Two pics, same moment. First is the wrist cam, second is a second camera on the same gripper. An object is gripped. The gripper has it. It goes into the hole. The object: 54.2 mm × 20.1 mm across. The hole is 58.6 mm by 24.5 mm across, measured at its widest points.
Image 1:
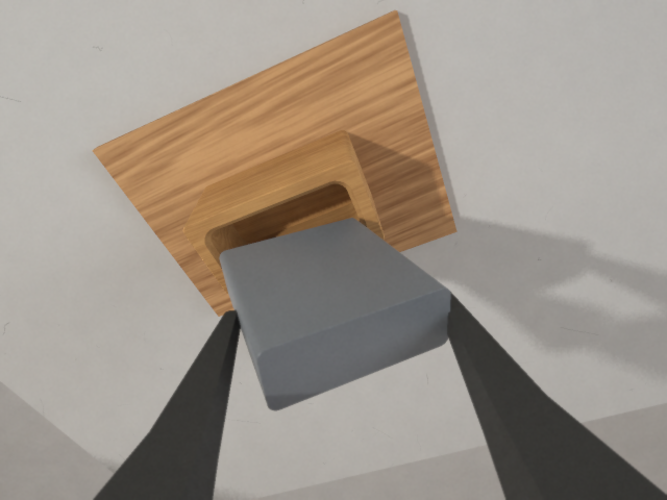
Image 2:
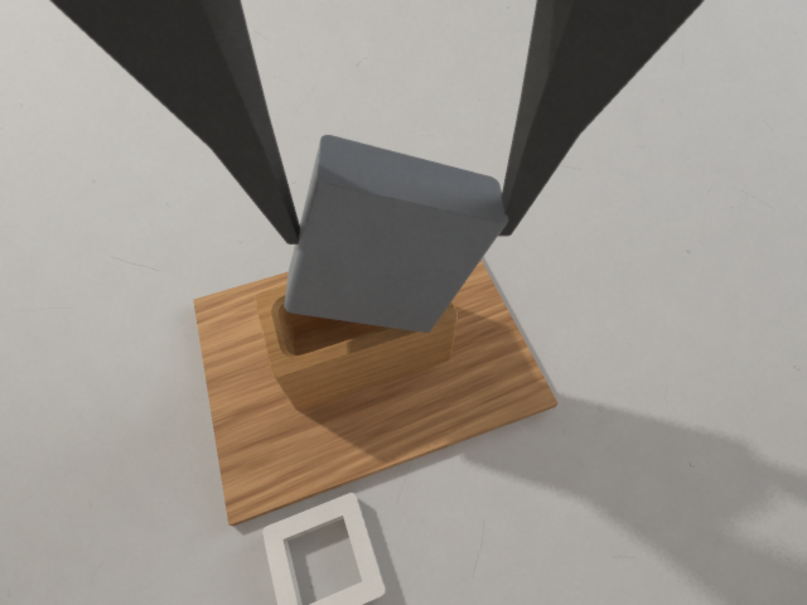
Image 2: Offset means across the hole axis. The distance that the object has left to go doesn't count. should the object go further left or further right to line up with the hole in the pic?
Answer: further left

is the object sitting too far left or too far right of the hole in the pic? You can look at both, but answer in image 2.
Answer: too far right

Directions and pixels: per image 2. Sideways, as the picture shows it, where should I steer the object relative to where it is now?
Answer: Further left

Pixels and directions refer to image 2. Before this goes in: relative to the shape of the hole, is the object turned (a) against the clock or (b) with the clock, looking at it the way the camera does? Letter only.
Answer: b

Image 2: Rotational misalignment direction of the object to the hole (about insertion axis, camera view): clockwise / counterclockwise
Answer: clockwise

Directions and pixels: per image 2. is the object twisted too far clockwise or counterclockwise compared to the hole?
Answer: clockwise

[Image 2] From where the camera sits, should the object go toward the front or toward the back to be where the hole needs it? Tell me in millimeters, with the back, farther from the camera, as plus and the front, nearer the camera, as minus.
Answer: +4.4 mm

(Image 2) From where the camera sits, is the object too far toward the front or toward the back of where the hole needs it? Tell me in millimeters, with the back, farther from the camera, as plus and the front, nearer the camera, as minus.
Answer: -4.4 mm

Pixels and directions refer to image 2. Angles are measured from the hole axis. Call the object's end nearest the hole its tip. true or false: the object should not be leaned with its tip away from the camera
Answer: false

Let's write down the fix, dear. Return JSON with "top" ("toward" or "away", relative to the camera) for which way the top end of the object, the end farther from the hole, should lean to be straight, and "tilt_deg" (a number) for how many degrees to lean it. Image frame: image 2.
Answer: {"top": "toward", "tilt_deg": 2}

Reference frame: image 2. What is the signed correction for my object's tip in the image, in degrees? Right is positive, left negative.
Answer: 21°
